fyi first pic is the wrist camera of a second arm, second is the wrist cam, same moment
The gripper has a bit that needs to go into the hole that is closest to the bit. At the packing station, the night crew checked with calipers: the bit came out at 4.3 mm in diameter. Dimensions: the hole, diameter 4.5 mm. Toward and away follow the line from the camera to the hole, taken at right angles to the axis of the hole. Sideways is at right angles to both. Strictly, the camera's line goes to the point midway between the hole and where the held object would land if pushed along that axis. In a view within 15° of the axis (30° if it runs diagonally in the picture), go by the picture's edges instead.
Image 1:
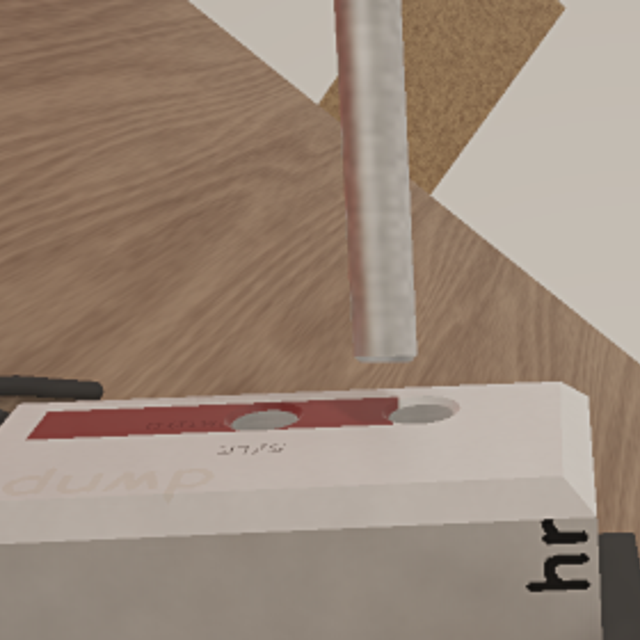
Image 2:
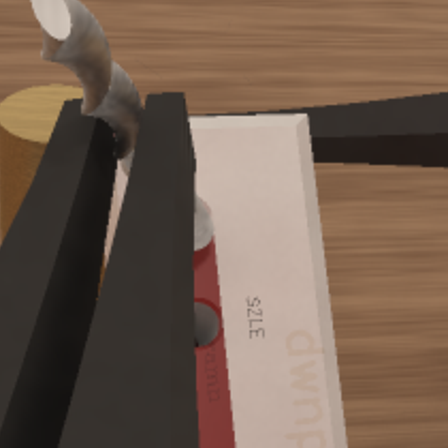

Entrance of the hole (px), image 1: (421, 409)
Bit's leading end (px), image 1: (385, 361)
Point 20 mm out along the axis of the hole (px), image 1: (389, 104)
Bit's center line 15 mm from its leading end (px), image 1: (373, 128)
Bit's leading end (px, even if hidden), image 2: (193, 230)
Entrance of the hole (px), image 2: (187, 219)
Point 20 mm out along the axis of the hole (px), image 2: (221, 161)
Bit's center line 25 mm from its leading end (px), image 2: (144, 155)
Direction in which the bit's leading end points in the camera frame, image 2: [-0.03, 0.26, 0.97]
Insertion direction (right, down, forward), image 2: [-0.33, 0.26, 0.91]
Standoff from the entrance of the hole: 3.5 mm
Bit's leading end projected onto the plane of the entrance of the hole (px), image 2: (187, 239)
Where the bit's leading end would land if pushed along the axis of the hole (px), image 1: (391, 410)
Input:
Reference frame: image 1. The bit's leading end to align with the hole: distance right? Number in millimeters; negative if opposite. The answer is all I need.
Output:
2.0
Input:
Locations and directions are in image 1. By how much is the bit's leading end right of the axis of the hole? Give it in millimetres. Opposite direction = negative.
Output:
-2.0
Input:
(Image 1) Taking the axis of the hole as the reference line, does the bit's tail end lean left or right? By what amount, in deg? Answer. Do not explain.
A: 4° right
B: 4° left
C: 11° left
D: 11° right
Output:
A
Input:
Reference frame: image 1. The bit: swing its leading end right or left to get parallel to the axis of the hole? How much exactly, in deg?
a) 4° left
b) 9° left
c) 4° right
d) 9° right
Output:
c
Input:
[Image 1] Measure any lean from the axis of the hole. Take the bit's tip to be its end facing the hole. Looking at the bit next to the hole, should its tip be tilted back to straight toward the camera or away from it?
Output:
Its tip should be tilted back away from the camera.
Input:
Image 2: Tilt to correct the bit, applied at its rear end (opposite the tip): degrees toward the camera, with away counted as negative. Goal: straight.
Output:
-9°
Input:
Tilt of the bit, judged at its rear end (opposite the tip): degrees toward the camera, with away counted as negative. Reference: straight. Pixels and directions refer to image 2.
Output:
9°
